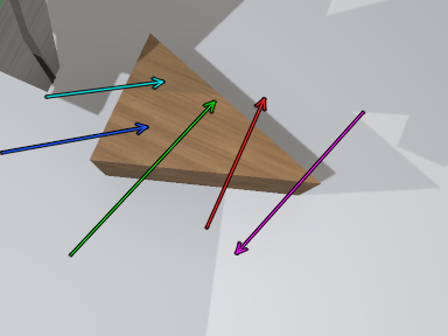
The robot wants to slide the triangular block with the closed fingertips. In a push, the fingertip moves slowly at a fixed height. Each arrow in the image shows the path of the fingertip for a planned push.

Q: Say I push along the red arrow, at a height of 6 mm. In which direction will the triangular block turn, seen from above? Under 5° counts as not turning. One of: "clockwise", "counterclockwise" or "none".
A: counterclockwise
